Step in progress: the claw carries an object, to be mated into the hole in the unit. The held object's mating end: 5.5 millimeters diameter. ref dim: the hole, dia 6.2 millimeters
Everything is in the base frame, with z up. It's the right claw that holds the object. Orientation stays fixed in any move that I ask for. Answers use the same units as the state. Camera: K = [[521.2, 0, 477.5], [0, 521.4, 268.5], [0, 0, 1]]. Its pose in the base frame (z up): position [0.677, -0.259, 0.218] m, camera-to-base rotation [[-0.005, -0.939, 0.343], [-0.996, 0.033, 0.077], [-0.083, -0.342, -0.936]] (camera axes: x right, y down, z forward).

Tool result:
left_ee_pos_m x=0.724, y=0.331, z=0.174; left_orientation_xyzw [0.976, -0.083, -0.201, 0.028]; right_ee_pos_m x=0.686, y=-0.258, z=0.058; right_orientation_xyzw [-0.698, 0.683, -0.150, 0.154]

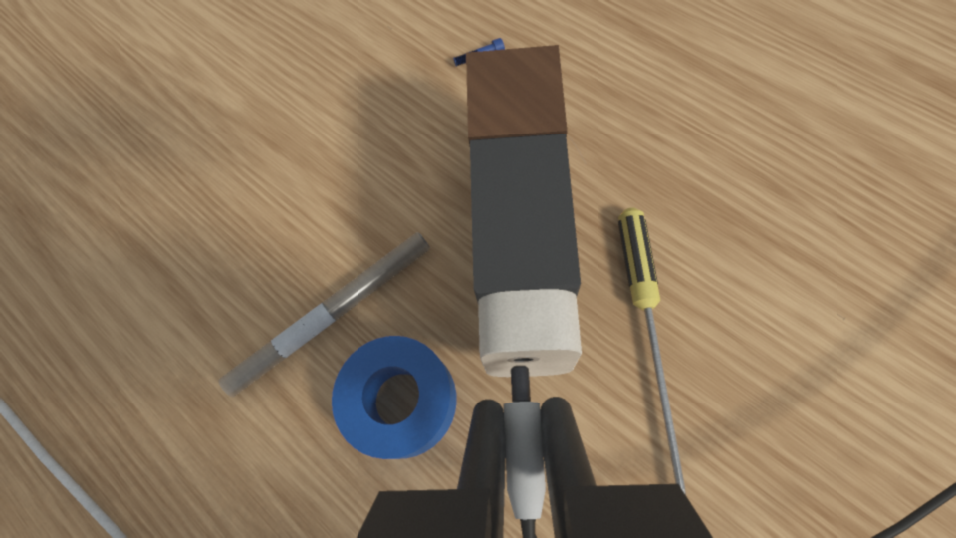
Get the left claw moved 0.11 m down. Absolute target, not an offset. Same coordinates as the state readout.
x=0.724, y=0.331, z=0.064
